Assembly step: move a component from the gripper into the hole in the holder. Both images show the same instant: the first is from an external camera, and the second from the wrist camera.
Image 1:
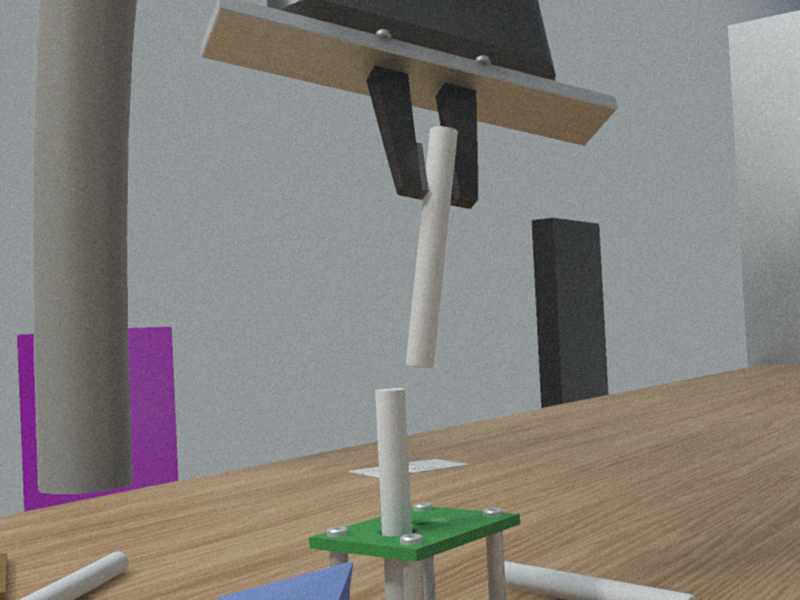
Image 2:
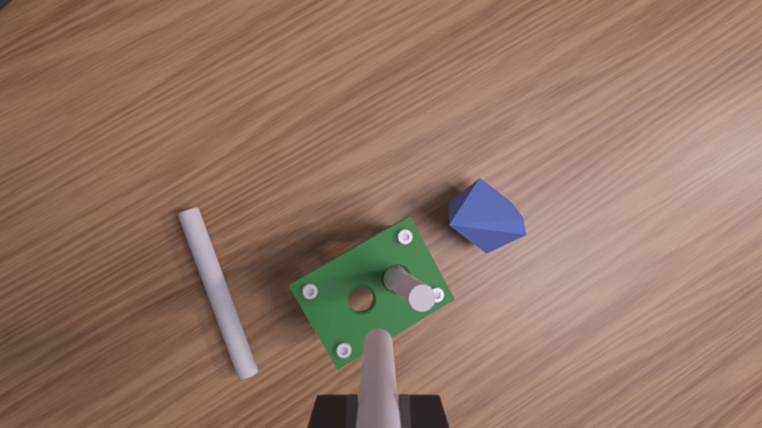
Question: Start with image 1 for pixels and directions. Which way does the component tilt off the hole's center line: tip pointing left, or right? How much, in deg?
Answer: Left, 9°

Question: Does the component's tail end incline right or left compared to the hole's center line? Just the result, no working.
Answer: Right

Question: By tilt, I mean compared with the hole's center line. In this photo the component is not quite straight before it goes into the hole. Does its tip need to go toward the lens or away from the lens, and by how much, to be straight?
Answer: Away from the lens, 4°

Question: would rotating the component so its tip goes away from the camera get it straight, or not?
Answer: yes

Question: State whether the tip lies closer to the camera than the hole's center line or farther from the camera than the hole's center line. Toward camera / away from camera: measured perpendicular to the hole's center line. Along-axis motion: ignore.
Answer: Farther
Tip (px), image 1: [419, 367]
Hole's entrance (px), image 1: [429, 521]
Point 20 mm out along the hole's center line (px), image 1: [425, 450]
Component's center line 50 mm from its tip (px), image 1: [437, 195]
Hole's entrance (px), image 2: [361, 299]
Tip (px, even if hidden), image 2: [378, 341]
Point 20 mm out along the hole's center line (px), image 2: [369, 311]
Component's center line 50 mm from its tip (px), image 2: [378, 408]
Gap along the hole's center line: 43.3 mm
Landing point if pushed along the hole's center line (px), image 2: [358, 310]
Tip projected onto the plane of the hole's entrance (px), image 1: [427, 519]
